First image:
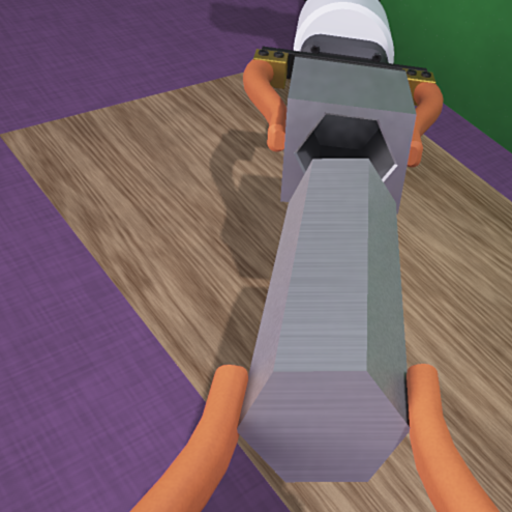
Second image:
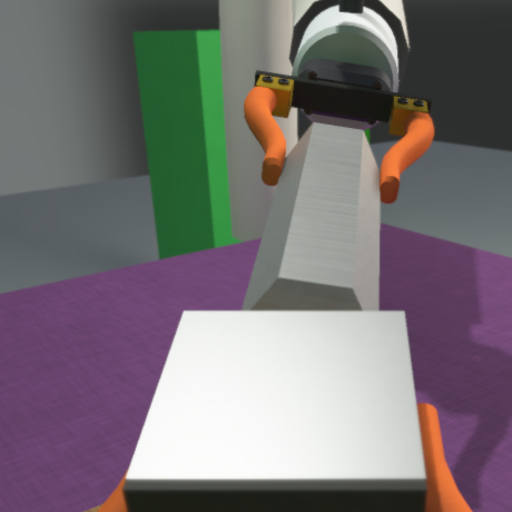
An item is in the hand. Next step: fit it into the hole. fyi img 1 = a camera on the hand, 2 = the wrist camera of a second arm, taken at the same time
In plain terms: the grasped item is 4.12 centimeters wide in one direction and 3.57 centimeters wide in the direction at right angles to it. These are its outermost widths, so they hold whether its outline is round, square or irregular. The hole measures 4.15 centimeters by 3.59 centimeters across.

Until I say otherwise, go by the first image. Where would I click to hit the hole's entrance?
(346, 159)

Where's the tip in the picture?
(342, 202)

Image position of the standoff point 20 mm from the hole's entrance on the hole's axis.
(346, 180)

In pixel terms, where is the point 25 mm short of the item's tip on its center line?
(339, 233)

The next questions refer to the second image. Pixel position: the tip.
(308, 334)

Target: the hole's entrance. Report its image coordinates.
(297, 388)

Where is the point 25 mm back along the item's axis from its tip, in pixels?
(314, 288)

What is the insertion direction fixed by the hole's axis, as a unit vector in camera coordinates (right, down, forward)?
[0.00, 0.56, -0.83]

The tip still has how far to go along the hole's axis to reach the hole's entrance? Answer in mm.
30.5 mm

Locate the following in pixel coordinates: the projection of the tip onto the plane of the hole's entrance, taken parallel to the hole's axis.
(303, 401)

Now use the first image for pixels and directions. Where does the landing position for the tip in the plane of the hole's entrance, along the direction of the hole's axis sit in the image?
(341, 168)

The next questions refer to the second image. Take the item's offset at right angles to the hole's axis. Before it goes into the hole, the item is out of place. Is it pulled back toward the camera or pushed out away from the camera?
Pushed out

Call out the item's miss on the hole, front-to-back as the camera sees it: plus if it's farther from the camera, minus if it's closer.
+4.1 mm

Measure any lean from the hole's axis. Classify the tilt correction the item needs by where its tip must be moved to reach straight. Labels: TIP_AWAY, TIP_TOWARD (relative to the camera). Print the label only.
TIP_TOWARD

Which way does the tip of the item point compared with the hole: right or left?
Left

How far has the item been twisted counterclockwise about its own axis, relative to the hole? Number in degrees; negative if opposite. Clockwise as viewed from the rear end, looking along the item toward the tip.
8.3
